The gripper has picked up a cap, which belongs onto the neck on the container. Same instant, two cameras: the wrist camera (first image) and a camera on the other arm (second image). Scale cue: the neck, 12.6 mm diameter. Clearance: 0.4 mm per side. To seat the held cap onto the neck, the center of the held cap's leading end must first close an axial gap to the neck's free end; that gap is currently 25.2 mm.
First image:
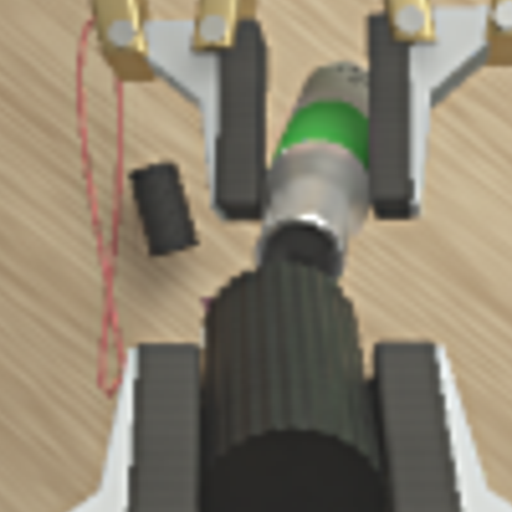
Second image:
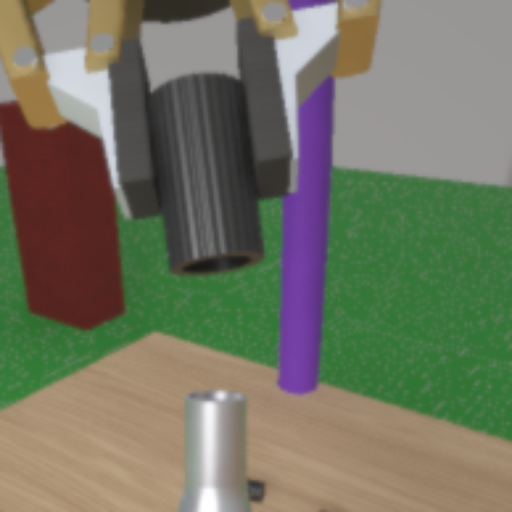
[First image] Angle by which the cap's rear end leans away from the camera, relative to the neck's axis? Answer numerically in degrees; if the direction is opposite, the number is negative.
+7.8

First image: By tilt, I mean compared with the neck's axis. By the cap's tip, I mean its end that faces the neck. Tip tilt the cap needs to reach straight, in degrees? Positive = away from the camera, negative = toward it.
+7.8°
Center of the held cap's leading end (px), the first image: (279, 329)
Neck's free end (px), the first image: (298, 258)
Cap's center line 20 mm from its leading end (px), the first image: (287, 431)
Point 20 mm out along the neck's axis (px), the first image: (284, 312)
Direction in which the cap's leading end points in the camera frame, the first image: [0.01, -0.42, 0.91]
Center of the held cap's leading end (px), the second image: (217, 264)
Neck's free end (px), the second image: (215, 395)
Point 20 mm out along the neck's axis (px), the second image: (216, 292)
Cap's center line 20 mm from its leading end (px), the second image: (203, 159)
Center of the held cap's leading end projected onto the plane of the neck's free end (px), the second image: (215, 395)
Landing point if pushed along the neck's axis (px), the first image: (298, 259)

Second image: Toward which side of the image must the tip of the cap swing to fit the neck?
Left

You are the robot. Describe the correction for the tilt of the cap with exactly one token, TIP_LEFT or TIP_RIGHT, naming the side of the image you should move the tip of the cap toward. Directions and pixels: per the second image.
TIP_LEFT

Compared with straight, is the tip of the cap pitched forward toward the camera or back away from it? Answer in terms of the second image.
The tip is pitched forward toward the camera.

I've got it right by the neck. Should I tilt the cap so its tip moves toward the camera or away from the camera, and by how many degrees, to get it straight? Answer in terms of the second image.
Tip away from the camera, 10.2°
